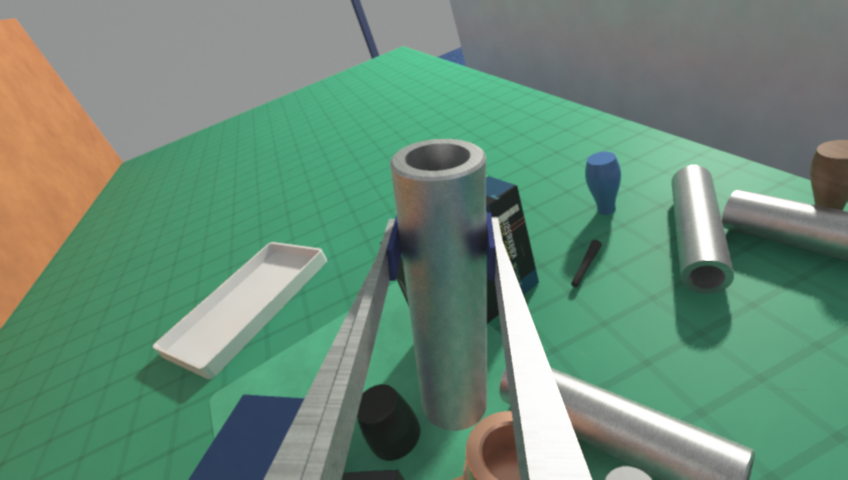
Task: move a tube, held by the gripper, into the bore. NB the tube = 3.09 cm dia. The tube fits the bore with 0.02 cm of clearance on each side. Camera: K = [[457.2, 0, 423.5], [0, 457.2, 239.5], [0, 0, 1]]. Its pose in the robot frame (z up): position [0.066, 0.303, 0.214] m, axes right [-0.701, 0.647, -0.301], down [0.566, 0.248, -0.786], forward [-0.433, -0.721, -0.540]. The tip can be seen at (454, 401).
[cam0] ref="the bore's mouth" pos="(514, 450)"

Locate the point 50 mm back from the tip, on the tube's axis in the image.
(449, 325)

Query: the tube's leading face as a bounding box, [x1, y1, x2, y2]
[421, 375, 486, 430]

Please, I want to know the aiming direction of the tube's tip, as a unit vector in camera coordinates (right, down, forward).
[0.08, 0.82, 0.56]

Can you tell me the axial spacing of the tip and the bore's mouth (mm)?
25.7 mm

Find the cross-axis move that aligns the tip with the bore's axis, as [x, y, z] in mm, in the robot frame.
[-13.1, 25.0, -5.0]

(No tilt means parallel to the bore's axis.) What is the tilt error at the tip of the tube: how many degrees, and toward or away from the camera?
4° away from the camera

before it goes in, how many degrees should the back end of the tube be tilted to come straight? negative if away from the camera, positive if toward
-4°

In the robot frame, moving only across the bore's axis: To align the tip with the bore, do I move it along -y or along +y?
+y

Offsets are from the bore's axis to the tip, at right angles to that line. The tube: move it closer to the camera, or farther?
Closer

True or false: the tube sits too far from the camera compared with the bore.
True

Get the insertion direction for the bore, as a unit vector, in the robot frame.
[0.21, -0.08, -0.97]

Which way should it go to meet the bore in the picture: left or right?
Right

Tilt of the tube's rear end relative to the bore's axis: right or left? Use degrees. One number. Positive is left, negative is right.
-1

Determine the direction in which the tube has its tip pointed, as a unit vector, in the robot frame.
[0.17, -0.15, -0.97]

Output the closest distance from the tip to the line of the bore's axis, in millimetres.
28.7 mm
